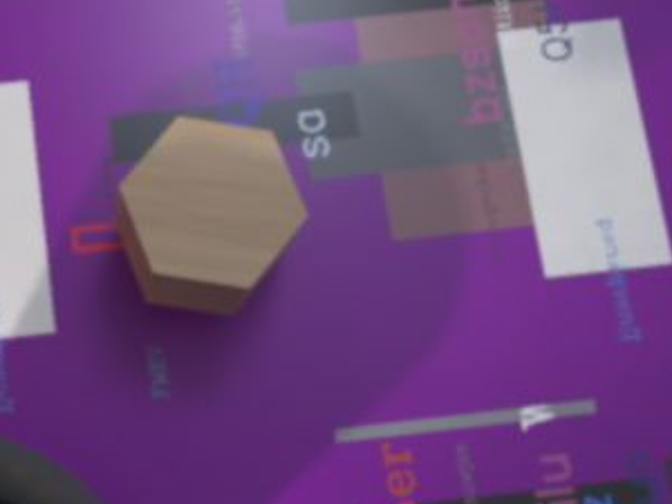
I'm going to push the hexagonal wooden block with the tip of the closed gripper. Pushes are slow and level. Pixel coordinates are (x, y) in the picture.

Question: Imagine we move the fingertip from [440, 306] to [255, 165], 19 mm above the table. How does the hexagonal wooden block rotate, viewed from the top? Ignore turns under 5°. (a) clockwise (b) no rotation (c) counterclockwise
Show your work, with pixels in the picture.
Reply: In the picture, it goes mostly left.
The center of mass is at [206, 220].
The push's line passes above the center of mass.
Pushing left, above the center of mass, turns it counterclockwise.
Answer: c
